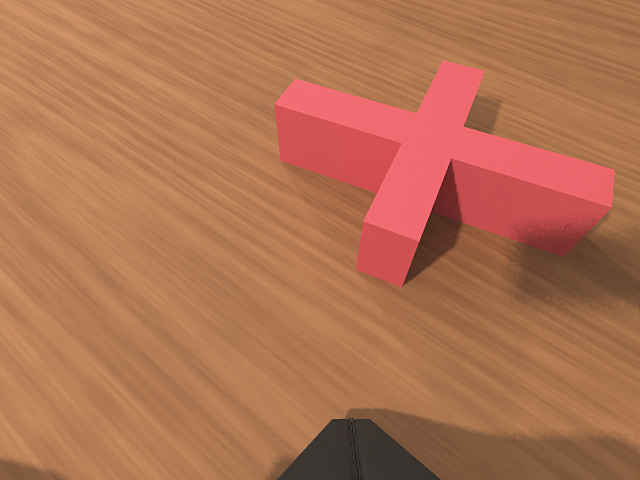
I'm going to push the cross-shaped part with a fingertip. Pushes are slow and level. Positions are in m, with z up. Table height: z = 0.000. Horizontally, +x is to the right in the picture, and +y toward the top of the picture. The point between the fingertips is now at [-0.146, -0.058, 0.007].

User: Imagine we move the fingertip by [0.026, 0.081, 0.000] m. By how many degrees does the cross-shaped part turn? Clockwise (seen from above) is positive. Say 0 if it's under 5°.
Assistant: 0
